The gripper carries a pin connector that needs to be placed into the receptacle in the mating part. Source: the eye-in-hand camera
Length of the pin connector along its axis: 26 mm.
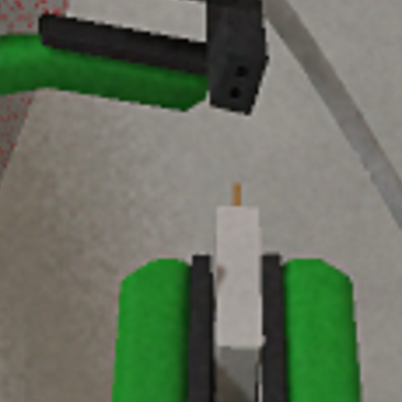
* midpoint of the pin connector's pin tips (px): (235, 199)
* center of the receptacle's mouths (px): (239, 83)
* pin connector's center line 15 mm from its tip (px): (236, 293)
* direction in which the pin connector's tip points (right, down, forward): [-0.02, -0.44, 0.90]
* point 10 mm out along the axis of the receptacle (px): (242, 128)
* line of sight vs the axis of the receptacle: 26°
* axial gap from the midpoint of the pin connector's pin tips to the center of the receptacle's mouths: 23.2 mm
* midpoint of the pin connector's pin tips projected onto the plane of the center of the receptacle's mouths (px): (228, 86)
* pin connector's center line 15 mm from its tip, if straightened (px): (242, 293)
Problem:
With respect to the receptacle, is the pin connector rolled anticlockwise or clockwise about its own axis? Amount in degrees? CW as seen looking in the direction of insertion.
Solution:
Unclear from this view: somewhere between 9° clockwise and 21° anticlockwise. I'd look again from closer, or from another side.
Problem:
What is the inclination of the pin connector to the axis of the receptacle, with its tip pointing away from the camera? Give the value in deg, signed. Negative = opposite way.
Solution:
0
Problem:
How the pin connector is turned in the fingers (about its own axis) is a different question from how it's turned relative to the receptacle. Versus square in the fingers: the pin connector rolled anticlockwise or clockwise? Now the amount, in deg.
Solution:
Hard to tell from this view: somewhere between 10° clockwise and 20° anticlockwise. A closer look or another angle would help.
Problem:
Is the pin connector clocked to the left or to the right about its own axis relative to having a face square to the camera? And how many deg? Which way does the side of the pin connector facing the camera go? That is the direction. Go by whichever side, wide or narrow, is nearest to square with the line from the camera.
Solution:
Unclear from this view: somewhere between 11° left and 19° right. I'd look again from closer, or from another side.
